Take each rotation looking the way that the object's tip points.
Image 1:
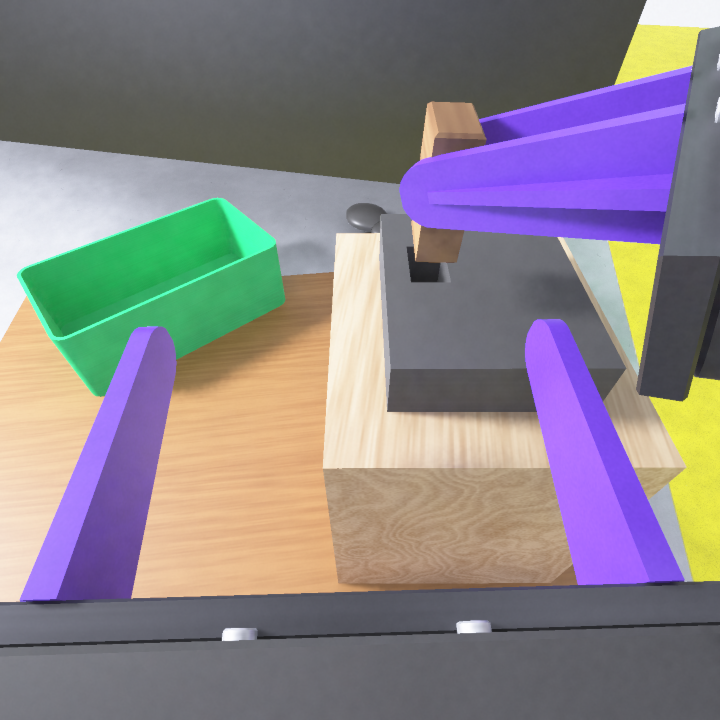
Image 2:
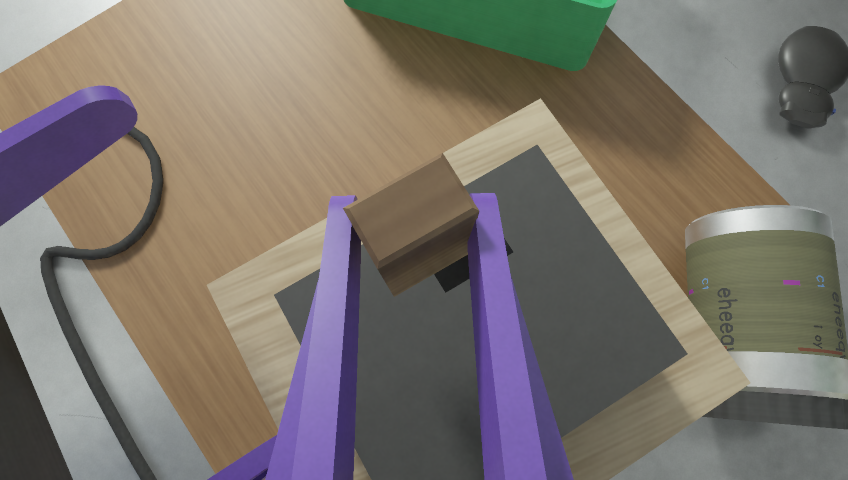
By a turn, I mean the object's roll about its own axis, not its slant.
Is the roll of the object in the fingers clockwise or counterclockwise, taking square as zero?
Counterclockwise
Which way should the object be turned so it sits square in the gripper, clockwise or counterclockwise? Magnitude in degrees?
Clockwise, 29 degrees
